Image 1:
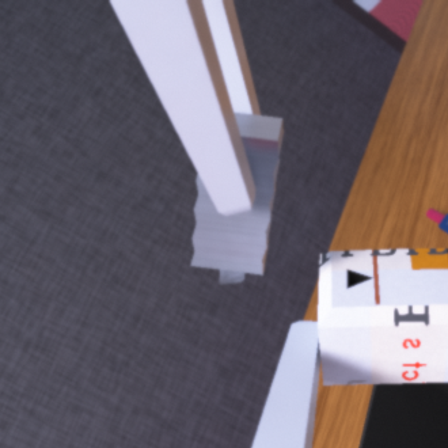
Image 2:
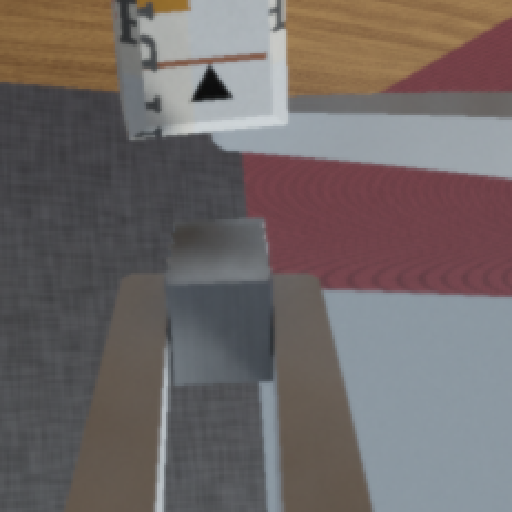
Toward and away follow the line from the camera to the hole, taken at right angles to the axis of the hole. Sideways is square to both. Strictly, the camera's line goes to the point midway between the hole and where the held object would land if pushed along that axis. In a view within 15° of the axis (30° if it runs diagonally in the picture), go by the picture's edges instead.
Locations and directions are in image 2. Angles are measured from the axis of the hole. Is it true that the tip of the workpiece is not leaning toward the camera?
Yes

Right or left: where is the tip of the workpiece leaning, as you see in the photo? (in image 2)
right

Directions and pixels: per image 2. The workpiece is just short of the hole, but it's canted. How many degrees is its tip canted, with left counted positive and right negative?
-4.3°

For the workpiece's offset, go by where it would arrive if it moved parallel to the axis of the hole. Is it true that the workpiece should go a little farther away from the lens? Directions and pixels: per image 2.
No
